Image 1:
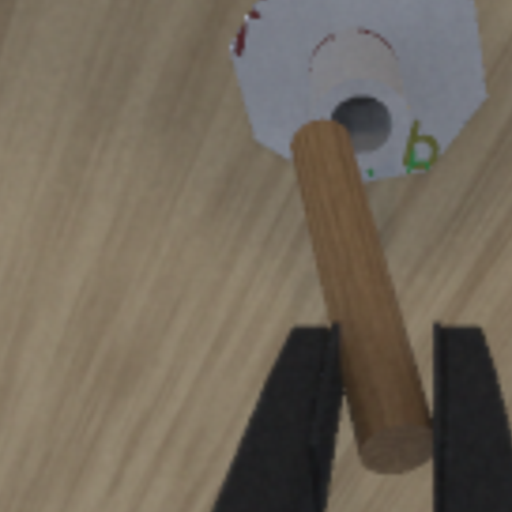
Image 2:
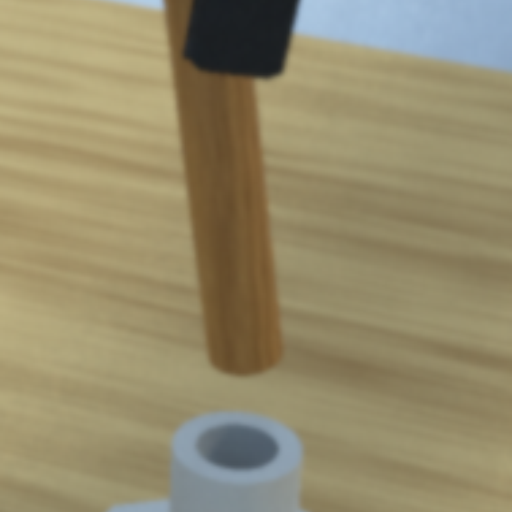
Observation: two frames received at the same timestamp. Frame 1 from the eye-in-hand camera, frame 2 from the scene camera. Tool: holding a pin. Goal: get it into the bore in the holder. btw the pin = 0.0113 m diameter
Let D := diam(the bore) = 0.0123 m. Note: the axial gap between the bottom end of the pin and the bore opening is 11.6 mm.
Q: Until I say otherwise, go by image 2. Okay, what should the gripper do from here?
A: Tilt the pin's rear end 8° right and 8° to the far side, pivoting on its tip. Move the pin 8 mm to the near side. Then push it straight in.
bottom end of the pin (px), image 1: (320, 145)
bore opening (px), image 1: (361, 125)
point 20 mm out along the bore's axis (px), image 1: (367, 174)
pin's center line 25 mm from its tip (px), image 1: (343, 232)
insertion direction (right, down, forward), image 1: [-0.12, -0.61, 0.78]
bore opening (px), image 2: (237, 446)
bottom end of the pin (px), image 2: (245, 351)
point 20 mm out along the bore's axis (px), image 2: (243, 331)
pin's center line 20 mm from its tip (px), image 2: (233, 245)
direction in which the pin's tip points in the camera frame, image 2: [0.18, 0.82, 0.55]
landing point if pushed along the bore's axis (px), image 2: (241, 416)
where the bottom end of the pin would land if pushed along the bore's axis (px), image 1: (319, 117)
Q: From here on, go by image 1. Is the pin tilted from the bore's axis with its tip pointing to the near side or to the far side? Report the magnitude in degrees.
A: 9° to the near side
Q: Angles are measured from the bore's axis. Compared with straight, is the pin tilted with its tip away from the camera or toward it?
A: It's tilted with its tip toward the camera.
